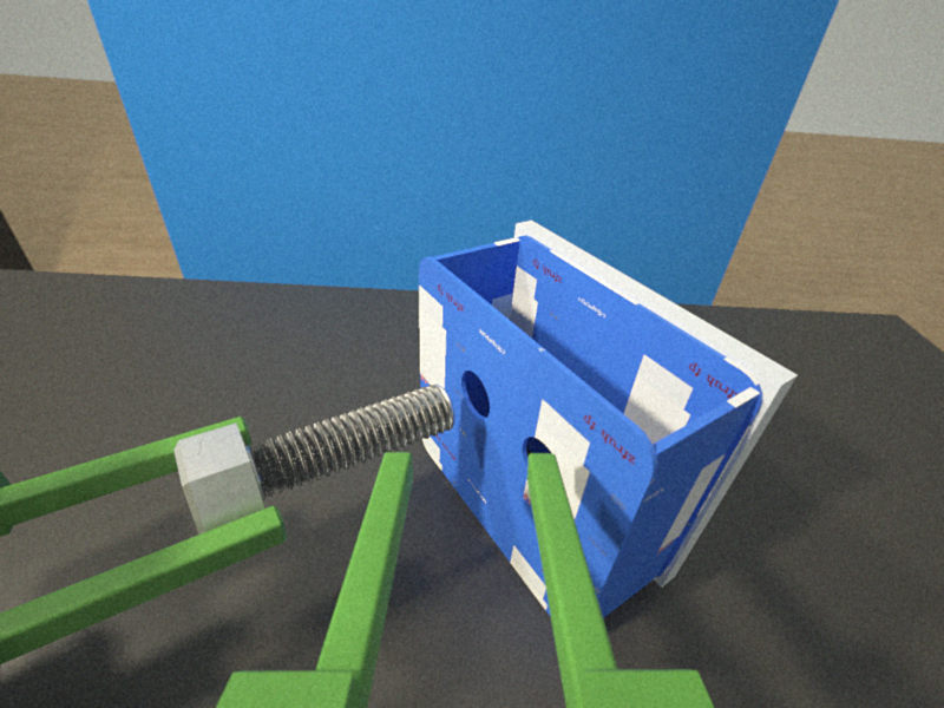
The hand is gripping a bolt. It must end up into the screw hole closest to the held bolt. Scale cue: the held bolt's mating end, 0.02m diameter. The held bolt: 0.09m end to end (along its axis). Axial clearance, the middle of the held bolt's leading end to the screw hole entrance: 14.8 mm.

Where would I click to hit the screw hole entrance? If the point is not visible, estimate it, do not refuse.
(475, 394)
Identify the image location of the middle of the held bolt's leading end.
(443, 406)
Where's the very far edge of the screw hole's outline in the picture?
(464, 399)
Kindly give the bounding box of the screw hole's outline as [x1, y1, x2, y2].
[461, 370, 490, 419]
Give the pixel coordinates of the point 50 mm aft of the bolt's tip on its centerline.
(317, 451)
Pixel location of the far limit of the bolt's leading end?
(435, 409)
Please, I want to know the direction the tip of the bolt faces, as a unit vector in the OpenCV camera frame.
[0.83, -0.27, 0.48]
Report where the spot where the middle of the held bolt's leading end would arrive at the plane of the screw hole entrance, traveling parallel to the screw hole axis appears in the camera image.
(474, 394)
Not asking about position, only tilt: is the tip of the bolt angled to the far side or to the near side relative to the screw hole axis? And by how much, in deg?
far side, 1°
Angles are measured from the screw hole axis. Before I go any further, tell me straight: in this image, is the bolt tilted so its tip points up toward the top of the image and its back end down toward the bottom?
No
